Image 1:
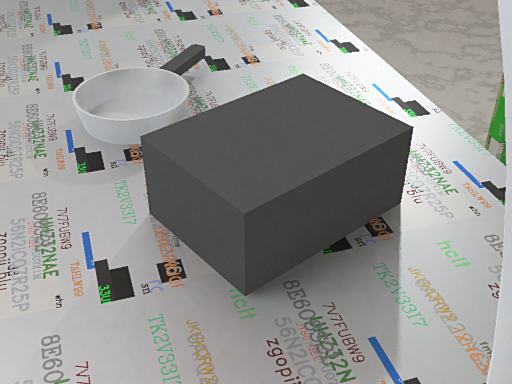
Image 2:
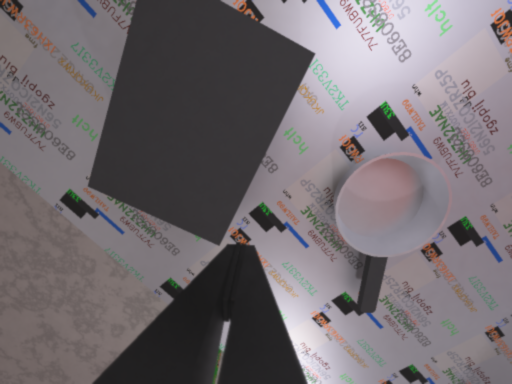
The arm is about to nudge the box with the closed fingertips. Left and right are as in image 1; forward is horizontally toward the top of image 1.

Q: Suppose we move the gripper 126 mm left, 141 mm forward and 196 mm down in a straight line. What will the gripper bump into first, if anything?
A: Nothing
